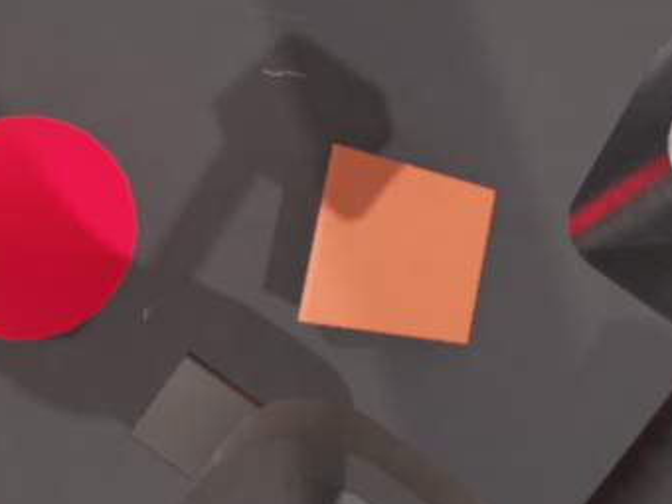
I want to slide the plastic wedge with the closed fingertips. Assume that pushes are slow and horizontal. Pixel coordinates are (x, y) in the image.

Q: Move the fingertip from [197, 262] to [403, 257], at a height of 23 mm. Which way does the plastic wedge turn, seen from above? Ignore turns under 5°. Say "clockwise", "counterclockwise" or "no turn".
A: counterclockwise
